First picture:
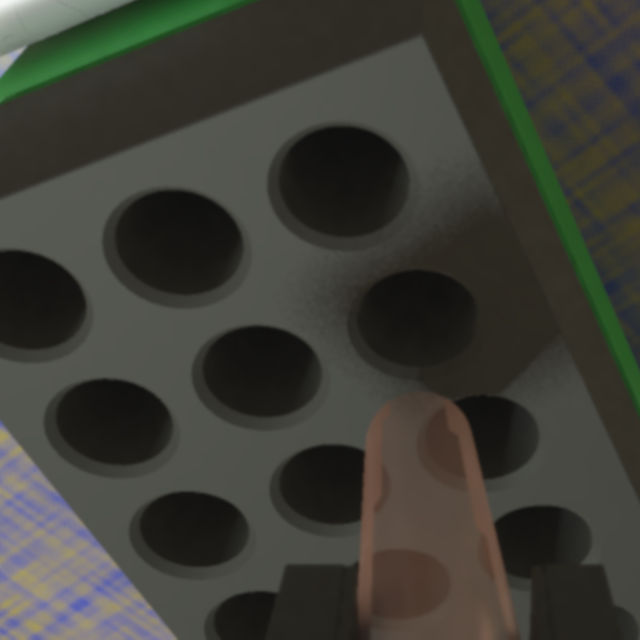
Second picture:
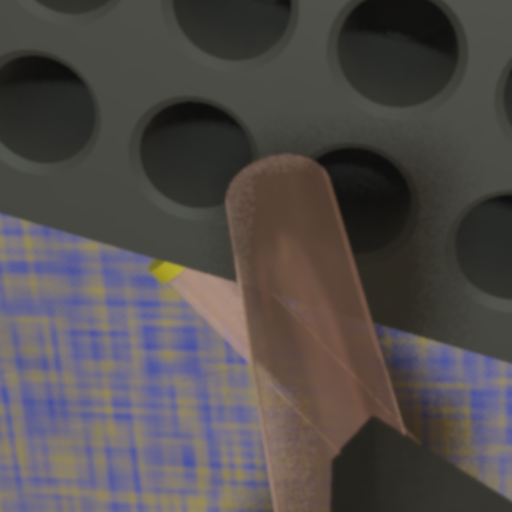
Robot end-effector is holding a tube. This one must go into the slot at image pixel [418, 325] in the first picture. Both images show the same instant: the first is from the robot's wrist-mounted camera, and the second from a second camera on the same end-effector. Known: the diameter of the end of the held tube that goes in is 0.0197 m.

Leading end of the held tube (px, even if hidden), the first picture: (419, 443)
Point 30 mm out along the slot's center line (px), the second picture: (333, 283)

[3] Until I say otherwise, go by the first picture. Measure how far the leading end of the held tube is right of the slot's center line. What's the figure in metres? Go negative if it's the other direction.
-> 0.0005

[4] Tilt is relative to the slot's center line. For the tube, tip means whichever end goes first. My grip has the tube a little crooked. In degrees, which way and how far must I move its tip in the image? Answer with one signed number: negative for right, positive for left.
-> -2°
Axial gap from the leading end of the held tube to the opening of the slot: 0.0145 m
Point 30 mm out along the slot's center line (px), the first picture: (416, 445)

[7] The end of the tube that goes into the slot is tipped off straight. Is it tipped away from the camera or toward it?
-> away

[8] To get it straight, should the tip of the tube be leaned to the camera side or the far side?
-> Lean it 26° to the camera side.
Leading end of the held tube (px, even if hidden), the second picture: (278, 192)
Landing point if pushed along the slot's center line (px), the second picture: (291, 160)
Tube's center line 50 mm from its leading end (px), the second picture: (332, 431)
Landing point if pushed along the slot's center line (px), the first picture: (419, 387)

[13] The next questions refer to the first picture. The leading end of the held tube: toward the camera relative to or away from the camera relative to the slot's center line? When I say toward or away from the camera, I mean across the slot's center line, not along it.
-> Away

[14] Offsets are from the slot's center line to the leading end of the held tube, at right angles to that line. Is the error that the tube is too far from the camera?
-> Yes
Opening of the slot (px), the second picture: (352, 205)
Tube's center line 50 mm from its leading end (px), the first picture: (431, 576)
